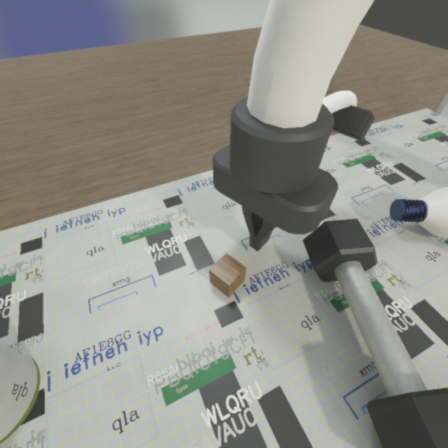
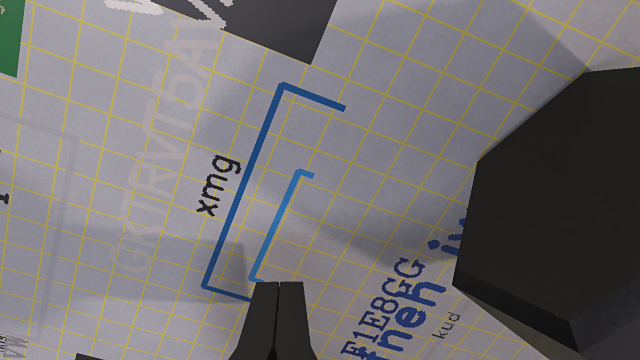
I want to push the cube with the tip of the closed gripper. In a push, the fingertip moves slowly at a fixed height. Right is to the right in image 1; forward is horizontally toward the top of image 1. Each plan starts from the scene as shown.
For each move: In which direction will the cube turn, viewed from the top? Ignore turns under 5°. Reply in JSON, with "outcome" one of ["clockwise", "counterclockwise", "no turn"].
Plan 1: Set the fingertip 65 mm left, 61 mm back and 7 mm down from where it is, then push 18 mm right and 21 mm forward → {"outcome": "clockwise"}
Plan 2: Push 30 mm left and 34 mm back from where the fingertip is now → {"outcome": "no turn"}
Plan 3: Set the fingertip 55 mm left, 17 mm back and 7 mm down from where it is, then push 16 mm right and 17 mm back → {"outcome": "no turn"}
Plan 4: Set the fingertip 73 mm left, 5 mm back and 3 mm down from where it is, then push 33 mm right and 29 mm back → {"outcome": "no turn"}
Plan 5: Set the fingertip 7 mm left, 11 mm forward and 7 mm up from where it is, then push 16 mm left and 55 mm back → {"outcome": "clockwise"}
